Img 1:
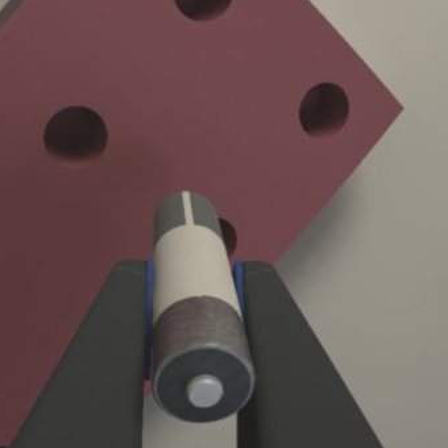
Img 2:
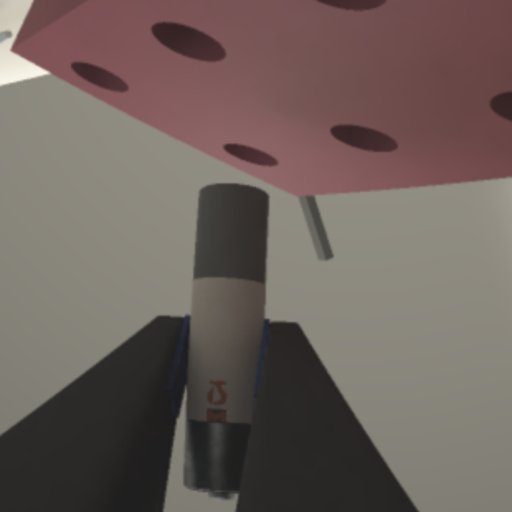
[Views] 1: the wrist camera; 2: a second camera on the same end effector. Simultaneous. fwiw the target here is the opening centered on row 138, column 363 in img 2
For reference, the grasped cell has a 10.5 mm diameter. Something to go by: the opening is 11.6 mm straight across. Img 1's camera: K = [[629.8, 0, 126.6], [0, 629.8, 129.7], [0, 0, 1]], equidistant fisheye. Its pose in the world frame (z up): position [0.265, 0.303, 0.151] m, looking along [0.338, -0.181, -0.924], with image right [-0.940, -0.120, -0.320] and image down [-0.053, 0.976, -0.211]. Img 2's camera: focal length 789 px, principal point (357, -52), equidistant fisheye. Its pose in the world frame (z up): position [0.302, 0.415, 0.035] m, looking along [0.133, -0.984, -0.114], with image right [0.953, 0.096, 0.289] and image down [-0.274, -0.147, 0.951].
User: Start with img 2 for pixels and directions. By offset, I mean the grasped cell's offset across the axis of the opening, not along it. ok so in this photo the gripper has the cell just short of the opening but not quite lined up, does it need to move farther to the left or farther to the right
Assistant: farther to the right
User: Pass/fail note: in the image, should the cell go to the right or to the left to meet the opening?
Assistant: To the right
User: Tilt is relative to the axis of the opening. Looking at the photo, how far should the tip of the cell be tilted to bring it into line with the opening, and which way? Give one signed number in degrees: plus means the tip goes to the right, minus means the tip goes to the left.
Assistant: 13.5°
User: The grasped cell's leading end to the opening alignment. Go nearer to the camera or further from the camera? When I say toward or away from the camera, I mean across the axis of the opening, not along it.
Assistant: further
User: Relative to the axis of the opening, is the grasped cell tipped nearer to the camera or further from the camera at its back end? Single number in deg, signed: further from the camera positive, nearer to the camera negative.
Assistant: -2.5
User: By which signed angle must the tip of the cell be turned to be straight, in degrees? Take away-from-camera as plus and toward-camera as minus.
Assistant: -2.5°
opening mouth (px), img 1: (75, 137)
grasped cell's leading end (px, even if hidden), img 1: (185, 220)
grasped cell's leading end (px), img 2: (234, 192)
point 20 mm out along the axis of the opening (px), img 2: (333, 253)
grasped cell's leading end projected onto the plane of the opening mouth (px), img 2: (265, 93)
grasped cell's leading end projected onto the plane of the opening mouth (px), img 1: (160, 188)
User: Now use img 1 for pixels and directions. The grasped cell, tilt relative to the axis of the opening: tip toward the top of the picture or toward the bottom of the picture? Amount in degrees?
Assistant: up, 0.4°
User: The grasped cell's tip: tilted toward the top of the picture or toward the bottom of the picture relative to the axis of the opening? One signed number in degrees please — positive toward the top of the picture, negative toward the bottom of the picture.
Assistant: 0.4
